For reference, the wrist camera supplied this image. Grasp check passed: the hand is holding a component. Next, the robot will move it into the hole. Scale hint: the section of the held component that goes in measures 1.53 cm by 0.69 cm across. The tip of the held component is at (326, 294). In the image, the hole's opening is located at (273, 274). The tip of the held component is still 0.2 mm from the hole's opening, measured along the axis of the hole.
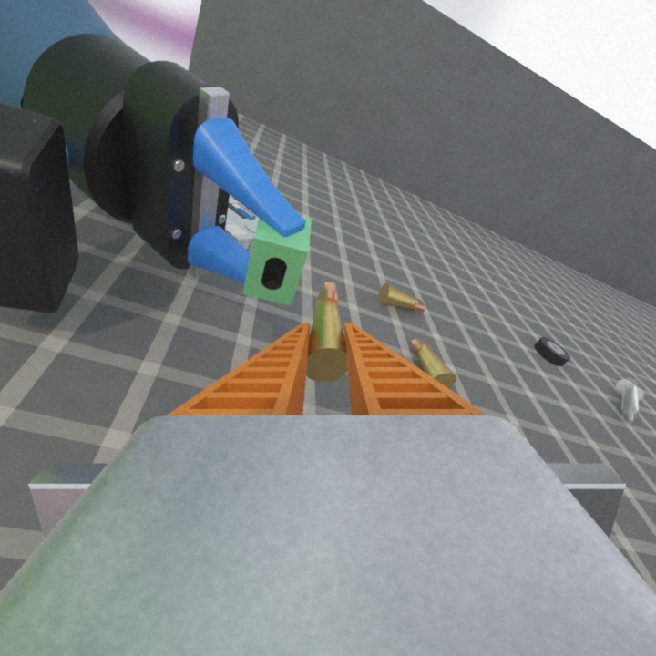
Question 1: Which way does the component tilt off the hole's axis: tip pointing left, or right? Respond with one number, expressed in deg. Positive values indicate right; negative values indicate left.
-1
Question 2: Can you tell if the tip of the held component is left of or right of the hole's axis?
Right
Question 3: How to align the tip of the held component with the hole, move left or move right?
Left
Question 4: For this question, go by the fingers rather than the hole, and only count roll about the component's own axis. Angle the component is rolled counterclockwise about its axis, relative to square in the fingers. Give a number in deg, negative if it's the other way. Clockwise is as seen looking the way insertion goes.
-17
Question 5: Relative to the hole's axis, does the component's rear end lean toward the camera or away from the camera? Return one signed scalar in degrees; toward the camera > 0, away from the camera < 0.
-1
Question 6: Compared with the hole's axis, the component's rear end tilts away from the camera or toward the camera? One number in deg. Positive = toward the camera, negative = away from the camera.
-1
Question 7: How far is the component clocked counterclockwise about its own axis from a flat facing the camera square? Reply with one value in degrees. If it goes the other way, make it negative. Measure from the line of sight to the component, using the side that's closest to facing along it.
-17
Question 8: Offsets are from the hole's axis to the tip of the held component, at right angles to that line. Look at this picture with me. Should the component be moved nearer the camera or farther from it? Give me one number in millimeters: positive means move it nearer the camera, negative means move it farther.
+8 mm
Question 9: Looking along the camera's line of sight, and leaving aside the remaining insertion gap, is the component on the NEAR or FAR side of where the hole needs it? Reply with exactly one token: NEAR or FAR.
FAR
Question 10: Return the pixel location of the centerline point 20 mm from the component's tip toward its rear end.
(326, 329)
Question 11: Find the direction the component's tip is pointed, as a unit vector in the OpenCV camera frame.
[0.00, -0.75, 0.67]
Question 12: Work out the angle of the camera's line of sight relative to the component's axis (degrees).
43
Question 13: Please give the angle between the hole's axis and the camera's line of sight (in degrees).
40
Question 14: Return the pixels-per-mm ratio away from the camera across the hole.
1.9
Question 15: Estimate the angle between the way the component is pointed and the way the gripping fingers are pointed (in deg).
30
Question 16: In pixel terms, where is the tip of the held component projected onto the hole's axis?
(273, 274)
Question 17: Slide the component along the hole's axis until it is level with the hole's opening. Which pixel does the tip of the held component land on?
(326, 294)
